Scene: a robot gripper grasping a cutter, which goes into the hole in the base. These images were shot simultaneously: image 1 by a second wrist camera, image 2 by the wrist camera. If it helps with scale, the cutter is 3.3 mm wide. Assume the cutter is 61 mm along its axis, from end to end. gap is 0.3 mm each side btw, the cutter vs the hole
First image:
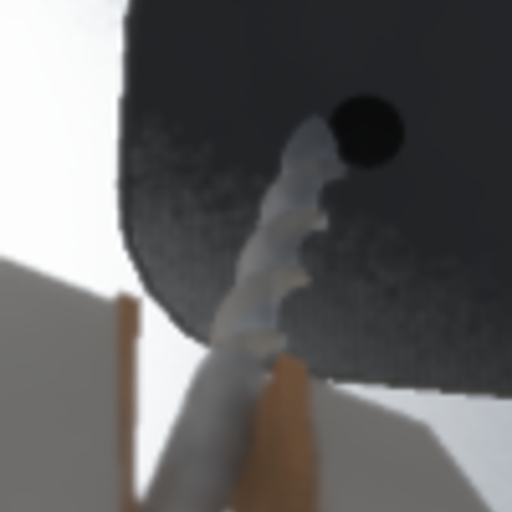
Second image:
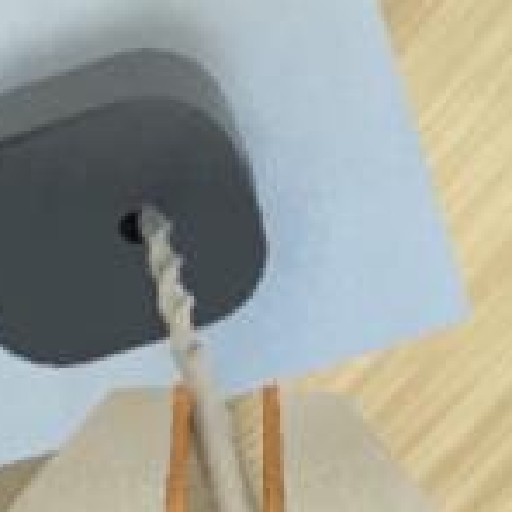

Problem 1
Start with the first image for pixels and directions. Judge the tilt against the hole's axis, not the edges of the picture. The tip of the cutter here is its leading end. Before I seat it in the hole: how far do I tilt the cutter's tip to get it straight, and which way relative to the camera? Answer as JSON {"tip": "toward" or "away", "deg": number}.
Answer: {"tip": "toward", "deg": 2}

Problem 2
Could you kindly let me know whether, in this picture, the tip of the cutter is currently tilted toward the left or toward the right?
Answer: The tip is tilted toward the right.

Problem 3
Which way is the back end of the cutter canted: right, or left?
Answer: It's canted left.

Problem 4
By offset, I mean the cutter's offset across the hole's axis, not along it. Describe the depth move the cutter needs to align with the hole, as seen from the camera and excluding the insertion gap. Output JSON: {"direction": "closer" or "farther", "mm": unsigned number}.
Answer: {"direction": "closer", "mm": 0.9}

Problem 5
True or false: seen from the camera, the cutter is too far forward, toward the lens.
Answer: False

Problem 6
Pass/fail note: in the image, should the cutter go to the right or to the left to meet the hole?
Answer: To the right

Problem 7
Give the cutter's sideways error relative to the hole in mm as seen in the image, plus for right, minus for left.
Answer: -2.3 mm

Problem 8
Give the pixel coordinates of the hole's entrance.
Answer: [366, 131]

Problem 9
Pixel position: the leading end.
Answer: [321, 146]

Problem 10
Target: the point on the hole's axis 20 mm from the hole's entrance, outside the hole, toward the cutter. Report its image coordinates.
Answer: [362, 279]

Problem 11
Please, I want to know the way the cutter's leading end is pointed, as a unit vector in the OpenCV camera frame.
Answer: [0.21, -0.11, 0.97]

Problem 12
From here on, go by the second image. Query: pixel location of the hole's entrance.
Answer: [136, 228]

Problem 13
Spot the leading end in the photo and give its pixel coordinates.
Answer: [153, 215]

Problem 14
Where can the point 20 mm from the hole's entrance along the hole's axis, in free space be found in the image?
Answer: [137, 319]

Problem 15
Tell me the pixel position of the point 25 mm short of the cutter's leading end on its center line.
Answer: [185, 332]

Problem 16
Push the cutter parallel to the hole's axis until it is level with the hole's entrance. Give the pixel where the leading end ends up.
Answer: [153, 214]

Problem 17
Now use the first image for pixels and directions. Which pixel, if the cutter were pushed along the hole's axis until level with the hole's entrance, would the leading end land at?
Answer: [321, 144]

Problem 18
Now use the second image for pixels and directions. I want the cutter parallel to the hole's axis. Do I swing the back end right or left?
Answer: Left
